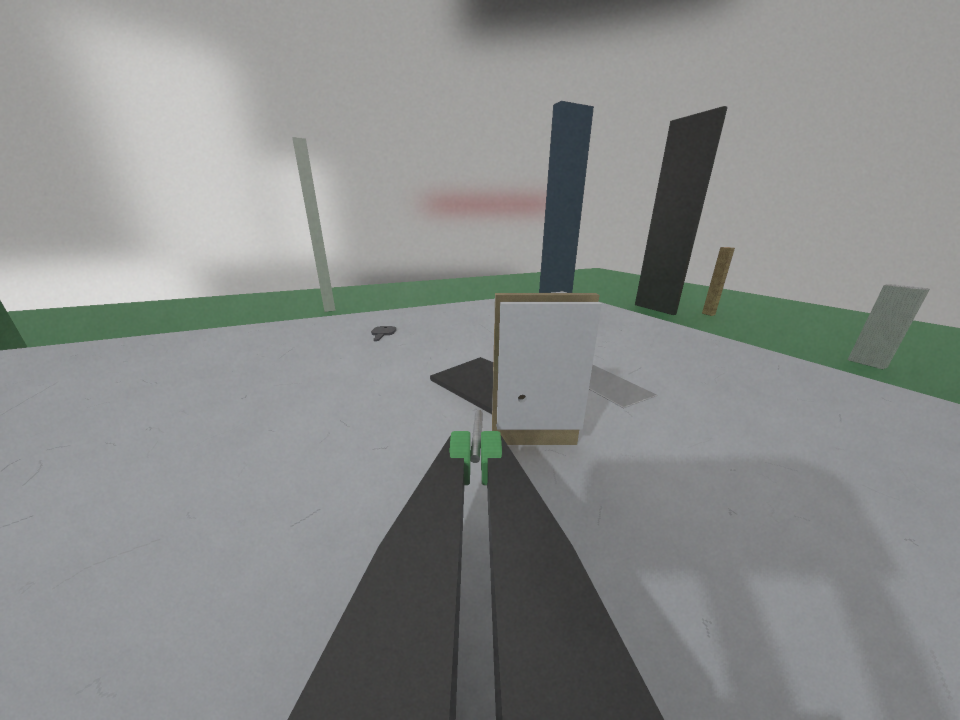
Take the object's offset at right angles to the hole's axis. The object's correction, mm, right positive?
23.0 mm
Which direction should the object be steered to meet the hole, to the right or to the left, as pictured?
It should be steered to the right.
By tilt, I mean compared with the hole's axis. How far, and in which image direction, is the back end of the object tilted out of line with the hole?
3° to the left
